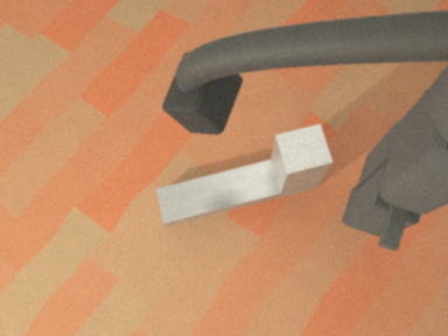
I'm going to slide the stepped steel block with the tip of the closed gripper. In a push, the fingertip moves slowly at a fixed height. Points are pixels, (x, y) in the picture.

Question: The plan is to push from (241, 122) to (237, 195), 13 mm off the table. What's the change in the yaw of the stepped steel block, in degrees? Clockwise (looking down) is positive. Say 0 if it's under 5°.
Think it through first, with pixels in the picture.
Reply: In the picture, it goes mostly down.
The center of mass is at (264, 176). Projected to the push's height, it's at (263, 180).
The push's line passes left of the center of mass.
Pushing down, left of the center of mass, turns it counterclockwise.
Answer: -37
